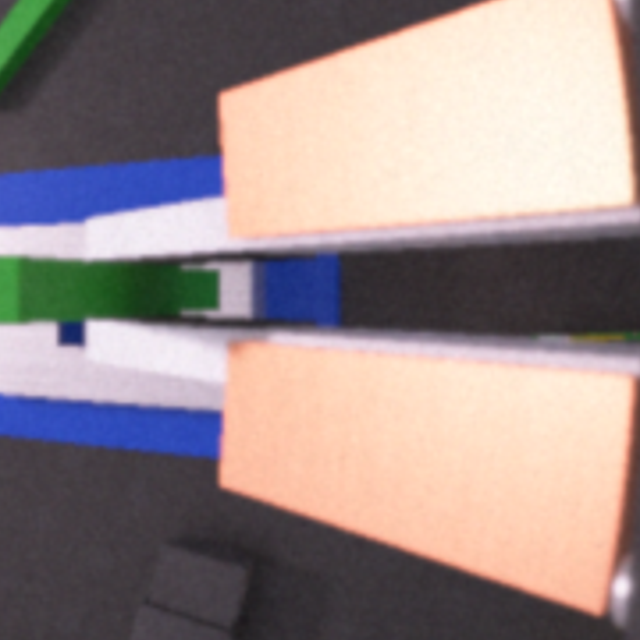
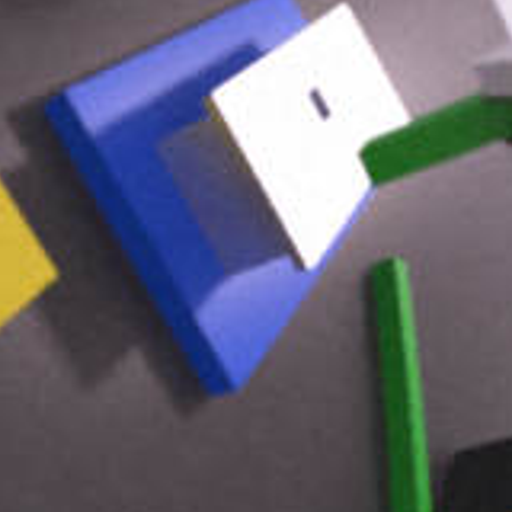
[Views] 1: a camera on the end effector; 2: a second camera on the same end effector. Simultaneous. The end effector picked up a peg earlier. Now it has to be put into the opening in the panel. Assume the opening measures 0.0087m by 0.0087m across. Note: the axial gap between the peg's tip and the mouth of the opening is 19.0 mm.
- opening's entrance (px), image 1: (73, 327)
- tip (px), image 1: (201, 289)
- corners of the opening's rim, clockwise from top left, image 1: (56, 308), (90, 308), (90, 347), (56, 346)
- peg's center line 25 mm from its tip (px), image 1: (158, 289)
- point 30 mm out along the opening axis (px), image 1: (6, 339)
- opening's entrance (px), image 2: (320, 104)
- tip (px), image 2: (367, 163)
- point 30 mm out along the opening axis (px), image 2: (429, 48)
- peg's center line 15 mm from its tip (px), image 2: (438, 136)
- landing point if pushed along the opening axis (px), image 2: (286, 199)
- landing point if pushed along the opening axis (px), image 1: (229, 285)
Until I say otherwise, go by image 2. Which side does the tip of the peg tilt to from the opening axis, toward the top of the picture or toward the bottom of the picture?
up
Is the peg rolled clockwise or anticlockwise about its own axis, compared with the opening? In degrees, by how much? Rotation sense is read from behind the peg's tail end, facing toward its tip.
Can't tell exactly from this view: probably between 13° clockwise and 16° anticlockwise. I'd look again from closer, or from another side.
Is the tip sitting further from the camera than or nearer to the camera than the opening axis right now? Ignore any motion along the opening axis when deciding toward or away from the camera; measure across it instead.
nearer
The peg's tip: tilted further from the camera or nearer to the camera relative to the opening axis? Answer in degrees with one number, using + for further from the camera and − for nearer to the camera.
1
